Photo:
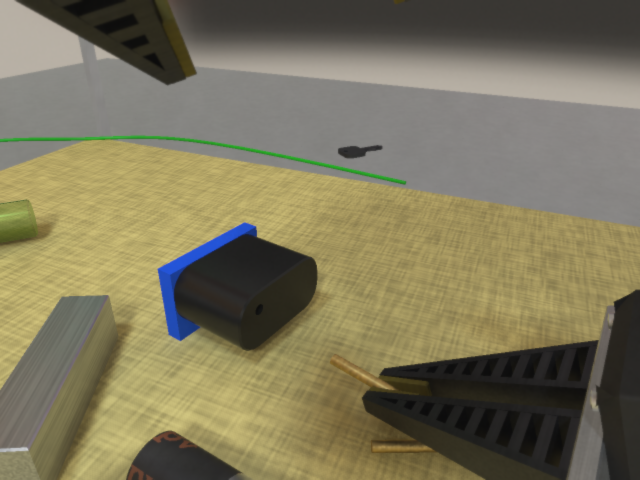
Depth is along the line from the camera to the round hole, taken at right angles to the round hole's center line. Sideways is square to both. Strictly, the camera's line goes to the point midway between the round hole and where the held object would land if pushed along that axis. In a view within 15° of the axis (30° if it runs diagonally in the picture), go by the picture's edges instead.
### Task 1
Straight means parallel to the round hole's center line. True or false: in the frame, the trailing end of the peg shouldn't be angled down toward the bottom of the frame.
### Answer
True
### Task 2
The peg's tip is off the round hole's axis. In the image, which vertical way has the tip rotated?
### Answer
Up
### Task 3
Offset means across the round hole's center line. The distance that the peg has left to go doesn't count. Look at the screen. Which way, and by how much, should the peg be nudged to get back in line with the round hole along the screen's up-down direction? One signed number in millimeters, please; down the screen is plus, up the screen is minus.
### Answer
-4.7 mm
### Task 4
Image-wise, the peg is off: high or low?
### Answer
Low
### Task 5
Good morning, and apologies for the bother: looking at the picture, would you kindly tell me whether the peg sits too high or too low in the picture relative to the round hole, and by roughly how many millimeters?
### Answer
Too low, by 4.7 mm
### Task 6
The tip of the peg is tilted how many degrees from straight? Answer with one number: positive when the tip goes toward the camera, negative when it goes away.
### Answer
+4°
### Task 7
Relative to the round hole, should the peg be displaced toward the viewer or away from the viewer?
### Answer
Toward the viewer
